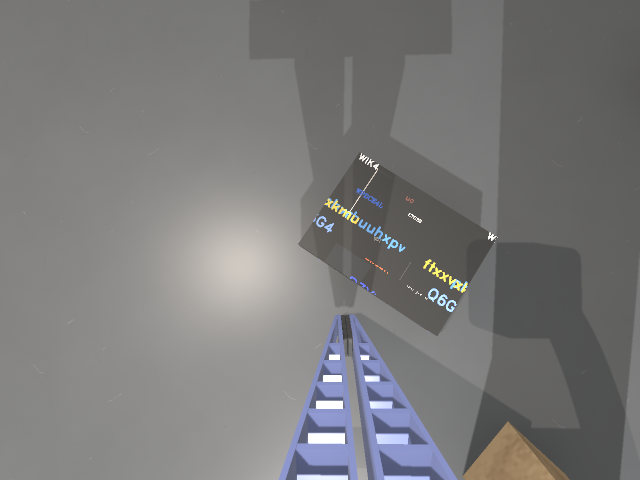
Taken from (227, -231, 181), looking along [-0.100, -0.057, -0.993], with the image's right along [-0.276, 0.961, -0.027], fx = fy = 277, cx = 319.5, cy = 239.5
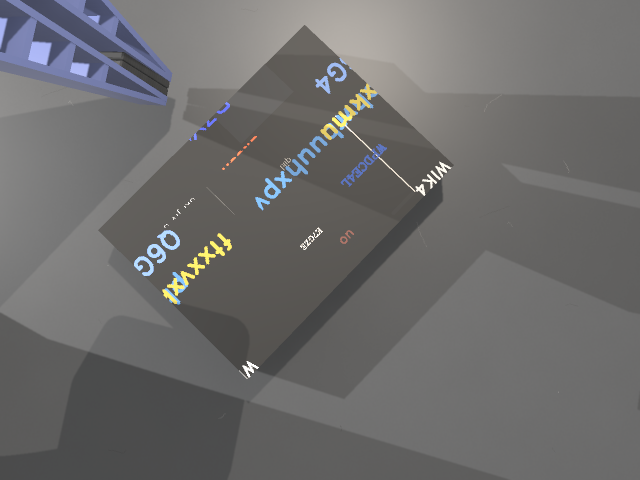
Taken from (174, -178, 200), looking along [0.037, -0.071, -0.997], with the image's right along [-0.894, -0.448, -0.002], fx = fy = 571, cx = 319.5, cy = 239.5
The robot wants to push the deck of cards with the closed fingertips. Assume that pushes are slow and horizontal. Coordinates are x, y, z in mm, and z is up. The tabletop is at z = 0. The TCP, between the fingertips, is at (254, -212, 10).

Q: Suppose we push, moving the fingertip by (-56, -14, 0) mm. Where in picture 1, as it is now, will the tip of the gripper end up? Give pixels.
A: (347, 228)

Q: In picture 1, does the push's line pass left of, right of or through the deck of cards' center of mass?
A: Left of it

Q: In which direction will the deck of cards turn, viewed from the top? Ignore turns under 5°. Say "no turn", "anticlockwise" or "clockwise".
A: clockwise

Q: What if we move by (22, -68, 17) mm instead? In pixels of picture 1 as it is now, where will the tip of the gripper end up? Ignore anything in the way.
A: (214, 332)
